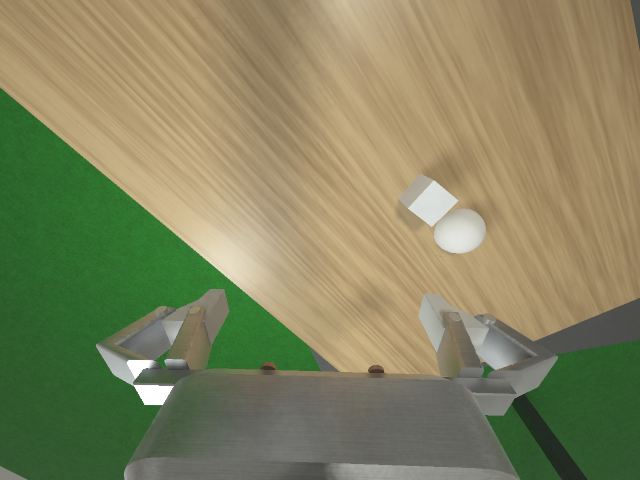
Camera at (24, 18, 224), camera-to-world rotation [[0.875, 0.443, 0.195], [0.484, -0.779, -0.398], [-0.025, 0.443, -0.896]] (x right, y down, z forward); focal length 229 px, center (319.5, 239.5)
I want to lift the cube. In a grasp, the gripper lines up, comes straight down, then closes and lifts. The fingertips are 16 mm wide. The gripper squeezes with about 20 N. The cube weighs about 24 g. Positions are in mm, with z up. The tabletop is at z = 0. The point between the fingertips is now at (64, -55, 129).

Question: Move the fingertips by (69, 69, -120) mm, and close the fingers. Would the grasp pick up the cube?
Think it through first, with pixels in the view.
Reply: Open fingertips: (369, 193) and (480, 194)
Their height above the table: 9 mm
Way in: clear.
The fingers overlap it by 21 mm from their tips.
Width at the pads: 42 mm
Once gripped, the pads press on it head-on.
Weight: about 24 g
Center of mass: (426, 199), 4 mm horizontally from the middle of where it's gripped
The pads can hold that.
Answer: Yes.

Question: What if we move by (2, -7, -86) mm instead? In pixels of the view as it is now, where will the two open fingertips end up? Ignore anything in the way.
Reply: (264, 240) and (380, 242)

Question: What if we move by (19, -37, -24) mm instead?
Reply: (249, 323) and (395, 326)

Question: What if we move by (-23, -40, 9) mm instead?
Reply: (158, 344) and (345, 349)

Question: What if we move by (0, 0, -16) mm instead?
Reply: (237, 283) and (411, 287)
